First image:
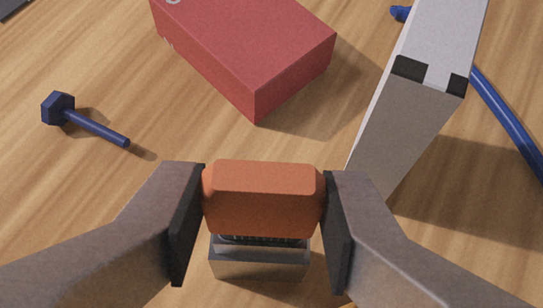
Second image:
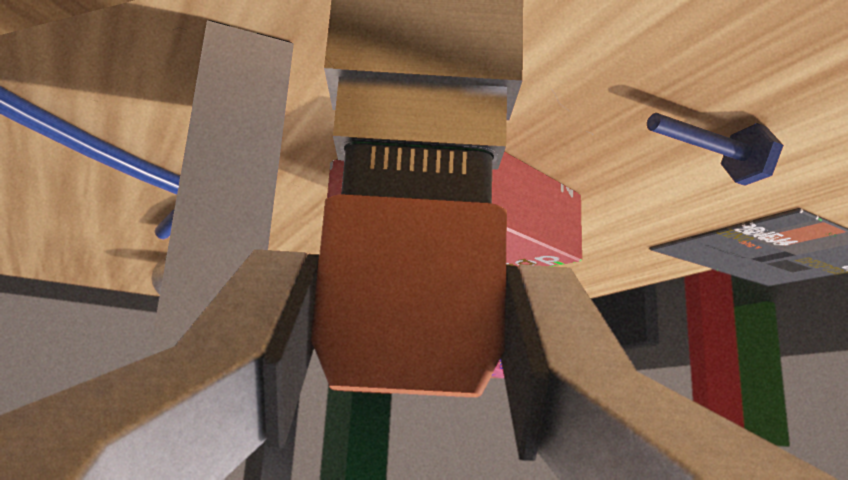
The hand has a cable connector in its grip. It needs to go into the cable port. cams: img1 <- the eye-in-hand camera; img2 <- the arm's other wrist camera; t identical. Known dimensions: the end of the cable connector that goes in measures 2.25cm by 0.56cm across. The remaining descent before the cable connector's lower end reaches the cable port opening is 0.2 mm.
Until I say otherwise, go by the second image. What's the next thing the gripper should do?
It's lined up and straight, so guide it straight in.
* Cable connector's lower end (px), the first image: (260, 230)
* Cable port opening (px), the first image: (260, 231)
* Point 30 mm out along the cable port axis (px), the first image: (263, 187)
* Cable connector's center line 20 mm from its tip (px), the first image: (262, 204)
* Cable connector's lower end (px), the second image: (419, 154)
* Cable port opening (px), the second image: (419, 153)
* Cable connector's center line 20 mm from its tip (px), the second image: (411, 281)
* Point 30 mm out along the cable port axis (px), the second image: (407, 350)
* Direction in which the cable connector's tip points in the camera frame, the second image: [0.05, -0.96, 0.29]
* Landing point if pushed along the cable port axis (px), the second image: (419, 153)
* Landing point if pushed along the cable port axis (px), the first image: (260, 231)

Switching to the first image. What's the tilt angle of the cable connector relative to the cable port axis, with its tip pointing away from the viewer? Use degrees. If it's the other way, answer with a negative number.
0

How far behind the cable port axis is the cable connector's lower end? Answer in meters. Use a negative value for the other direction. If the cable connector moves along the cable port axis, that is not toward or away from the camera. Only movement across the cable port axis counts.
0.000
